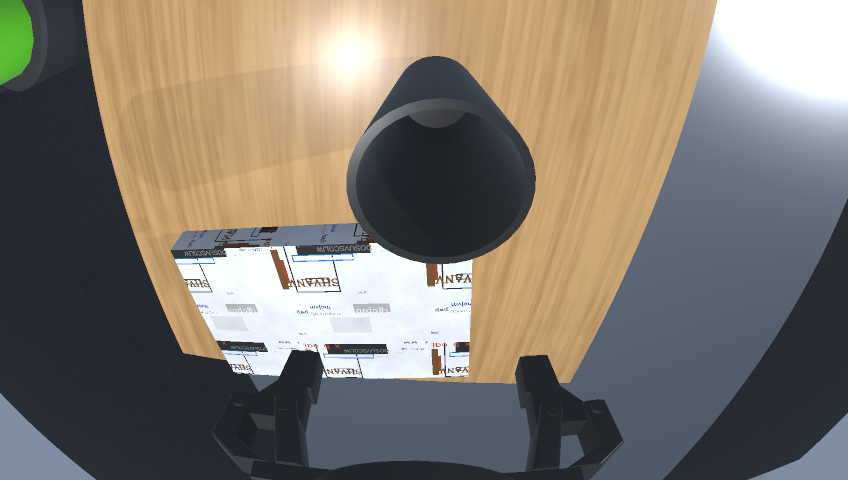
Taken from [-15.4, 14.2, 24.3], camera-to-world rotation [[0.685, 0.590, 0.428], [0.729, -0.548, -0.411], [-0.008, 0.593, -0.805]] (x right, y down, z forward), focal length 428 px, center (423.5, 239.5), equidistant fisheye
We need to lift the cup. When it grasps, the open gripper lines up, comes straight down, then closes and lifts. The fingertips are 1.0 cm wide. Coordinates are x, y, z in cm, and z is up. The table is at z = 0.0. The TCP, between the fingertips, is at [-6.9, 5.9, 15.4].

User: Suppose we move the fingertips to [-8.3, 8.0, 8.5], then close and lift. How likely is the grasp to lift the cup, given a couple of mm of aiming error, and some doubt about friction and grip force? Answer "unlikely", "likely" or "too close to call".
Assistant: too close to call
